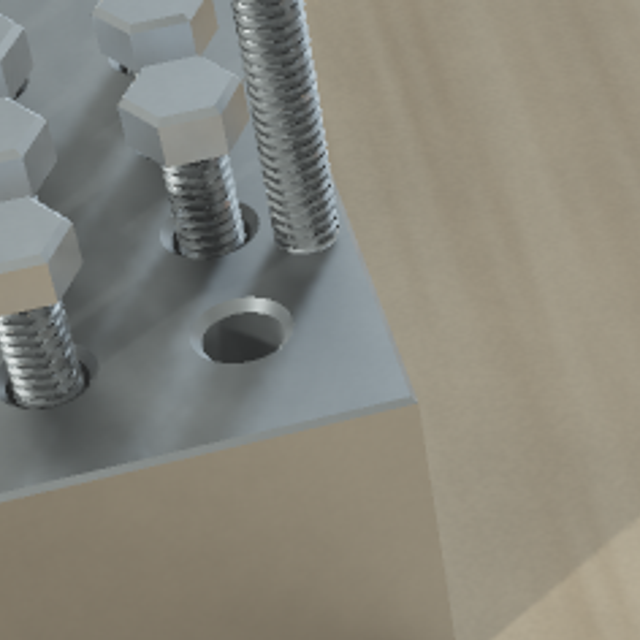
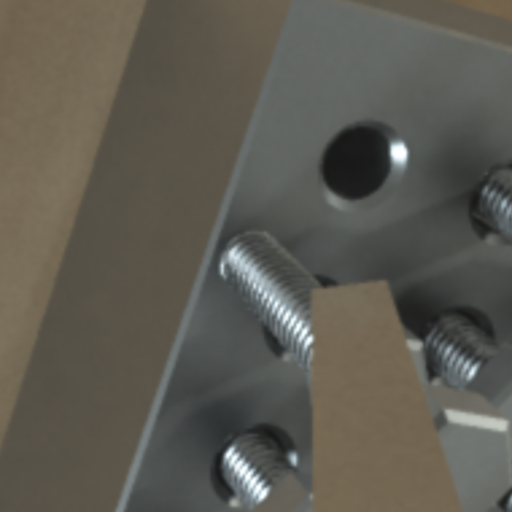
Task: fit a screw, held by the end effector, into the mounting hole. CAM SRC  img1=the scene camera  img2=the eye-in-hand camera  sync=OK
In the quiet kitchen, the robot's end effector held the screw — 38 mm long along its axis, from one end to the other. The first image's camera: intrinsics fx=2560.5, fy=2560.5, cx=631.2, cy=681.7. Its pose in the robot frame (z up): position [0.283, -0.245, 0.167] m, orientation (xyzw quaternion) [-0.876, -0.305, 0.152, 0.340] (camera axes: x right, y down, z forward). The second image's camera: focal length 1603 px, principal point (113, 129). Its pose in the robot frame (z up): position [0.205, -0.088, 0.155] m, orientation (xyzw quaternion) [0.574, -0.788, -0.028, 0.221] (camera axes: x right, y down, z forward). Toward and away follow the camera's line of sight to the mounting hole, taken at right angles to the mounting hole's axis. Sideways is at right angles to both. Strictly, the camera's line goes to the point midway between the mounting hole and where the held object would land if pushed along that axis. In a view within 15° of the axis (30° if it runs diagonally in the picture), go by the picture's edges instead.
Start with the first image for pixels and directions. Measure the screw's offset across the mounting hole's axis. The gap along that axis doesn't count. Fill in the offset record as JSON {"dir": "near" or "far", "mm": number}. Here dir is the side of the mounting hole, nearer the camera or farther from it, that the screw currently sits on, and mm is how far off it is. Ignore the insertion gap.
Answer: {"dir": "far", "mm": 11.3}

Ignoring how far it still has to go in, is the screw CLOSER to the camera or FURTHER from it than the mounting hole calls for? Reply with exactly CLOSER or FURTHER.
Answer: FURTHER

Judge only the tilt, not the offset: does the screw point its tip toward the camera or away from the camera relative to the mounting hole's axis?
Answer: Toward

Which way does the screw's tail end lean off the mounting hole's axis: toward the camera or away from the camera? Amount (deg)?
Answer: Away, 2°
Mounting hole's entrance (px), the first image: (241, 330)
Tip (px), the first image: (307, 236)
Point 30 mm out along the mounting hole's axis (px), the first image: (175, 21)
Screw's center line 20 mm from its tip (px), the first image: (273, 35)
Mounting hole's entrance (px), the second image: (362, 166)
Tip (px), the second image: (249, 259)
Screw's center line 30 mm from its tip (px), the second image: (400, 419)
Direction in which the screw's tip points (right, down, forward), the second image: [-0.29, -0.32, 0.90]
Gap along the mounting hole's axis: 0.2 mm
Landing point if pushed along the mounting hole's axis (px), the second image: (248, 258)
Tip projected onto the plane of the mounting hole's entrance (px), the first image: (307, 238)

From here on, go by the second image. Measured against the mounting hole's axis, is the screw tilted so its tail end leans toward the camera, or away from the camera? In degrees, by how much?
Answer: 0°
